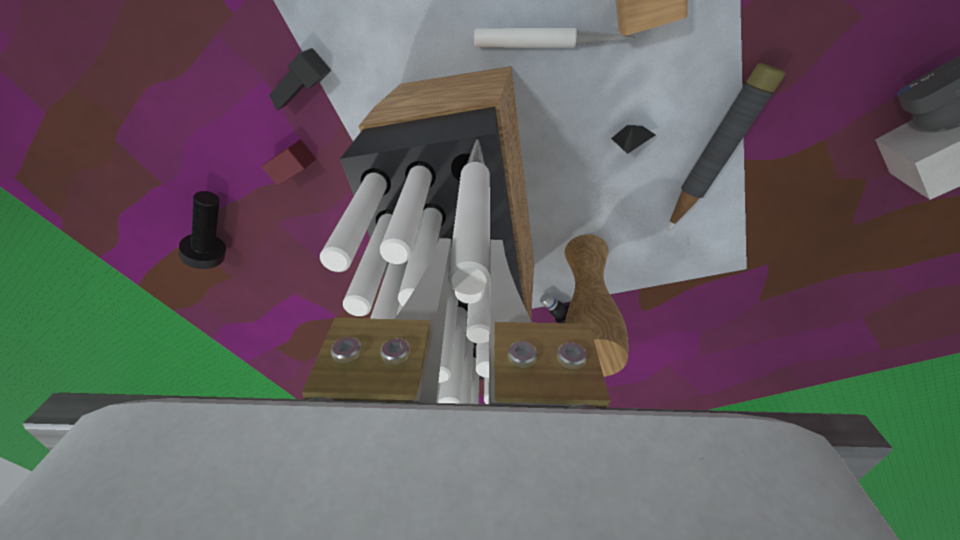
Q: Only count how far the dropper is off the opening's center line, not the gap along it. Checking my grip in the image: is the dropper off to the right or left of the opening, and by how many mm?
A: Right, 3.7 mm
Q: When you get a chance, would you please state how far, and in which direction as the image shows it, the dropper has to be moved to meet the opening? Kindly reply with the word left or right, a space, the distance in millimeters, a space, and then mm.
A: left 3.7 mm
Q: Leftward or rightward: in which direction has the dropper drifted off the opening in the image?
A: Rightward
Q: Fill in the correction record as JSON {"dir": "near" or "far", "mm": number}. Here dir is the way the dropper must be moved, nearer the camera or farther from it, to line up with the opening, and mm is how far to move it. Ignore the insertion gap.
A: {"dir": "far", "mm": 13.4}
